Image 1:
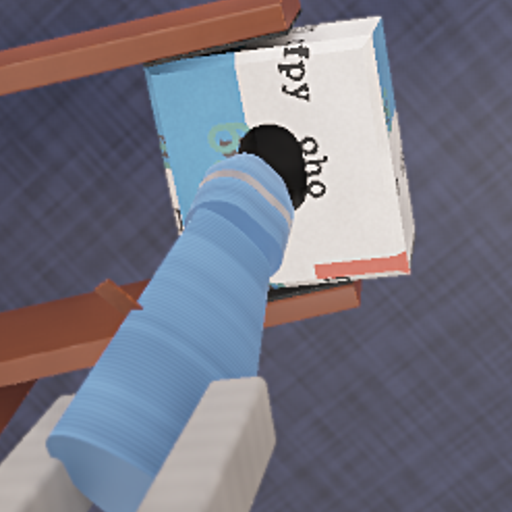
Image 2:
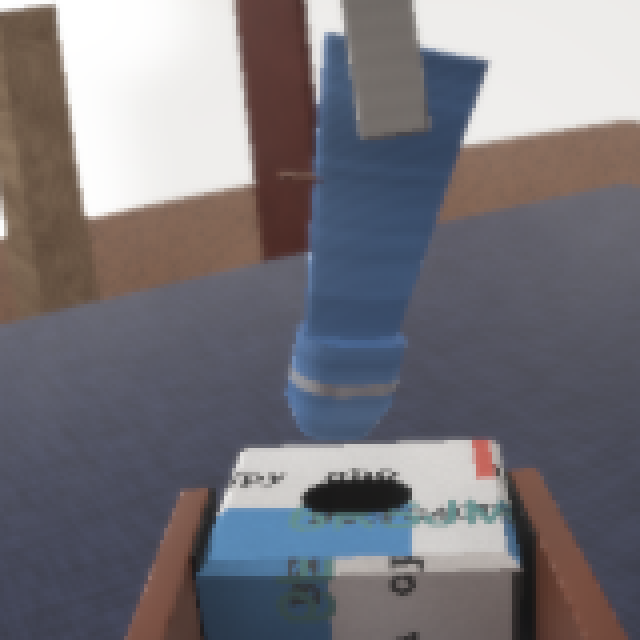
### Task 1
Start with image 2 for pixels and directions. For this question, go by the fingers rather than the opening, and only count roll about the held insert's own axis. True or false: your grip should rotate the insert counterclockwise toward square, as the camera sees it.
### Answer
False
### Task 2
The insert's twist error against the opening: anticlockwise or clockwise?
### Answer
The twist error is anticlockwise.
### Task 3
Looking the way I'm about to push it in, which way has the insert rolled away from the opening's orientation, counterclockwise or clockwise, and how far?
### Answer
Counterclockwise, 30°.
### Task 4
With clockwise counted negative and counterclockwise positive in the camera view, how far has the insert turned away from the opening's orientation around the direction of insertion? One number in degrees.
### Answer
+30°
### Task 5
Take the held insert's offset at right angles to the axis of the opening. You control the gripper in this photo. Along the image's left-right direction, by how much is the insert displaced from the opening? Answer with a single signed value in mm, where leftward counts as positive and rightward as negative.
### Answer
+2.4 mm
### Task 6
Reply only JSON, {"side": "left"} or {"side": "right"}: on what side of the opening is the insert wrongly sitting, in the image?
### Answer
{"side": "left"}
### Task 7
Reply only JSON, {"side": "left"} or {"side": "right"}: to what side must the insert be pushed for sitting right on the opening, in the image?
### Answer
{"side": "right"}
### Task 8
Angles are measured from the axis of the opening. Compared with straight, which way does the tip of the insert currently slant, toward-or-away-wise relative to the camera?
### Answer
Away from the camera
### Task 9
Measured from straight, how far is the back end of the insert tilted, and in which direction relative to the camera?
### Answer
2°, toward the camera
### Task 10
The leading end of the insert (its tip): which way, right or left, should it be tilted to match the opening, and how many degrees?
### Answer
Right, 14°
